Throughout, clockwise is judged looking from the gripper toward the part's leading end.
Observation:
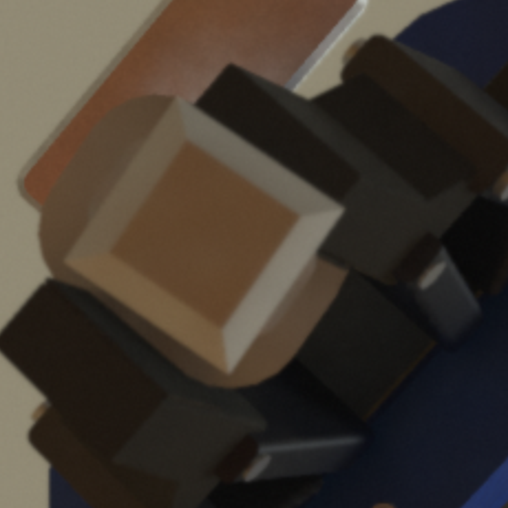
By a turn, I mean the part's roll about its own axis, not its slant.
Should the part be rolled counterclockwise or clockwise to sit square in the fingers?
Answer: Counterclockwise
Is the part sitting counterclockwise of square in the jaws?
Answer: No
